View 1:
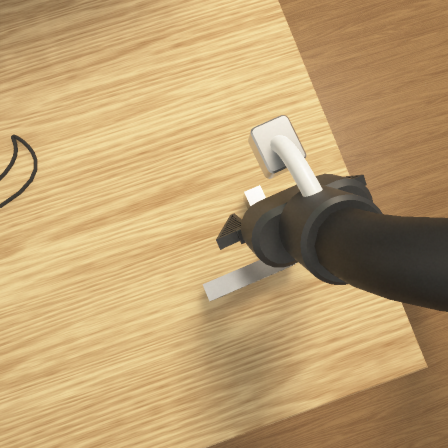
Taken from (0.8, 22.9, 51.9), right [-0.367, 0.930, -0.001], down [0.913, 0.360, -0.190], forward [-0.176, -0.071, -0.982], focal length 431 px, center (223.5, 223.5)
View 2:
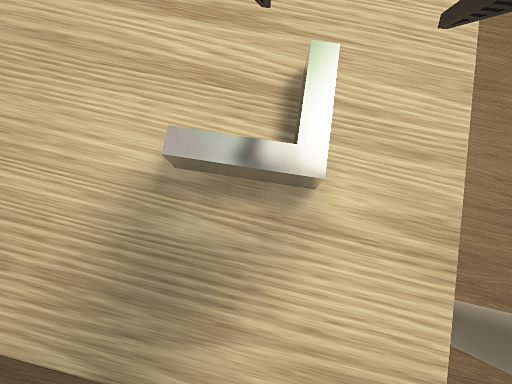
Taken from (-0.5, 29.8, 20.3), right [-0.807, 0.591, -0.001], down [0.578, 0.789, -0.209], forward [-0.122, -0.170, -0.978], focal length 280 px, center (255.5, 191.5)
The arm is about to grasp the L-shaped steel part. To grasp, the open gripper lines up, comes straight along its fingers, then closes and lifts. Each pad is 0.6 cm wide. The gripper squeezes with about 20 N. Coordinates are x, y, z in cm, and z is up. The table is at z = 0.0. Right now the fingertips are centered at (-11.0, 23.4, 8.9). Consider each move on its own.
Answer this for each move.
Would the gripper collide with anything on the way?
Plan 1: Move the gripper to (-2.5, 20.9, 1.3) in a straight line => Yes
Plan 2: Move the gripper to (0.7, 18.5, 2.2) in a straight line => Yes
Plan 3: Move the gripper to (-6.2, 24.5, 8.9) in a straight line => No
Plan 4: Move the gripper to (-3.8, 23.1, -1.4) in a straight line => Yes
